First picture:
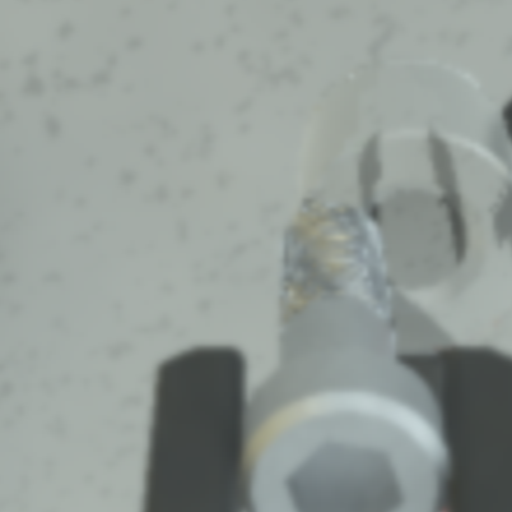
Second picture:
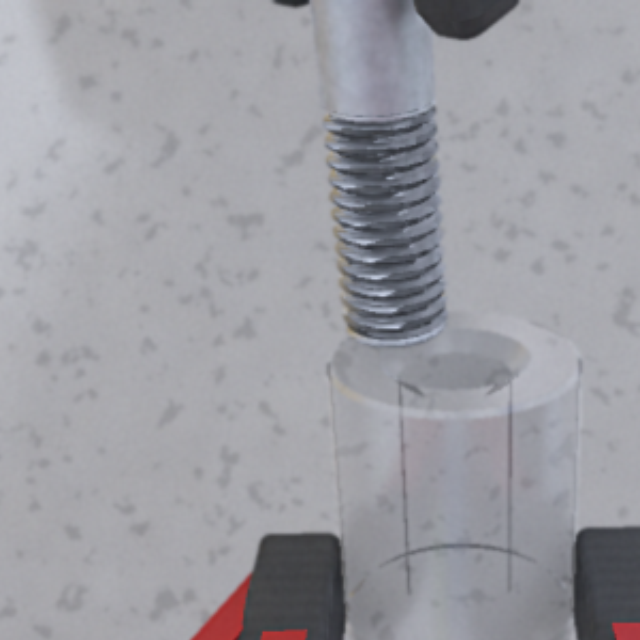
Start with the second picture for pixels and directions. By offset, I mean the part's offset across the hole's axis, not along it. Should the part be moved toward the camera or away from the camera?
toward the camera
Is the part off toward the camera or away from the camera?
away from the camera
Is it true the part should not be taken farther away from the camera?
Yes
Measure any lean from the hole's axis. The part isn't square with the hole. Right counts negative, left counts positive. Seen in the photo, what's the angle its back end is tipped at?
2°
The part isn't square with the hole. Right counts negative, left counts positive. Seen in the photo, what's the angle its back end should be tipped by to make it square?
-2°
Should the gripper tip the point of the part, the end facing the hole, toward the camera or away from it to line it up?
Toward the camera
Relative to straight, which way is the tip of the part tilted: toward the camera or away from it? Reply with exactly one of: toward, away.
away
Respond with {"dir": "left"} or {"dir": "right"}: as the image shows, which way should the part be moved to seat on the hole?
{"dir": "right"}
